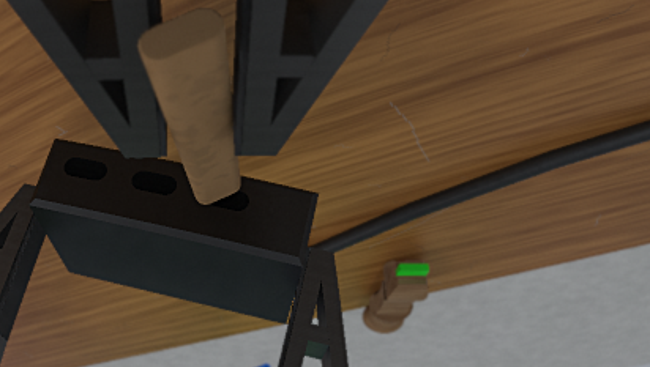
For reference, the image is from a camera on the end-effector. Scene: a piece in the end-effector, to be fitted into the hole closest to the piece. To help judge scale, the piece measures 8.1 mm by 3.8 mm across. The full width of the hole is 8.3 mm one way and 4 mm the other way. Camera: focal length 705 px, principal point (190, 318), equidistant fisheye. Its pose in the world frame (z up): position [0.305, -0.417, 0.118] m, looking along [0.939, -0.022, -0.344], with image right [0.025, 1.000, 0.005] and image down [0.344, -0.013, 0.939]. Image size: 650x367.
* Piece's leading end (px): (217, 188)
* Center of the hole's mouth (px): (225, 198)
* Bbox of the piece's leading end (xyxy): [195, 172, 240, 204]
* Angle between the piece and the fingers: 22 deg
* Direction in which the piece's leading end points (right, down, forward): [0.09, 0.06, 0.99]
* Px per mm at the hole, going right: 5.7
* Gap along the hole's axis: 5.7 mm
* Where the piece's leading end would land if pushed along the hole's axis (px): (218, 203)
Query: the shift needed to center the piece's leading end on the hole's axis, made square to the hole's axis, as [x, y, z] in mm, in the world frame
[-0.1, 1.4, -1.0]
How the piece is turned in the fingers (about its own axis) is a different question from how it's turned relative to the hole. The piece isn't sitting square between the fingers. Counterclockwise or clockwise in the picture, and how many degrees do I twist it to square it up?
Clockwise, 23°
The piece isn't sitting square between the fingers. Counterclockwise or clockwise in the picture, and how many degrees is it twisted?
Counterclockwise, 23°
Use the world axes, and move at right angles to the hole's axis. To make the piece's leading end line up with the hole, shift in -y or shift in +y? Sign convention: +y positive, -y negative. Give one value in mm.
+1.4
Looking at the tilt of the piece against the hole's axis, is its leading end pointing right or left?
Right
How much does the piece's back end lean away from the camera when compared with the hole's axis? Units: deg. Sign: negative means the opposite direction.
-13
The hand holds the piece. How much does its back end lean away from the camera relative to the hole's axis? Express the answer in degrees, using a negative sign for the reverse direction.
-13
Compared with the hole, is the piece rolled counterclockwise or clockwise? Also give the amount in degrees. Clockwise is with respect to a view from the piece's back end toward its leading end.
38 deg counterclockwise
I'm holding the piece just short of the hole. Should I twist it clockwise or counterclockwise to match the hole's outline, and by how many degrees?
Clockwise, 38 degrees.
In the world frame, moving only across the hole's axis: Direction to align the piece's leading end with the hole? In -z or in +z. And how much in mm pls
1.0 mm -z
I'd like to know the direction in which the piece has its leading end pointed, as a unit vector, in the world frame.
[0.96, 0.07, -0.28]
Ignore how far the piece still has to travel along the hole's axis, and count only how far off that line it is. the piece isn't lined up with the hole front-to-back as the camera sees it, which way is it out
forward, toward the camera
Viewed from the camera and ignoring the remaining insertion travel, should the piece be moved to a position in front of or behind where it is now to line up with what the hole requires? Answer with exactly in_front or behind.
behind
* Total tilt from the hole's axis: 13 deg
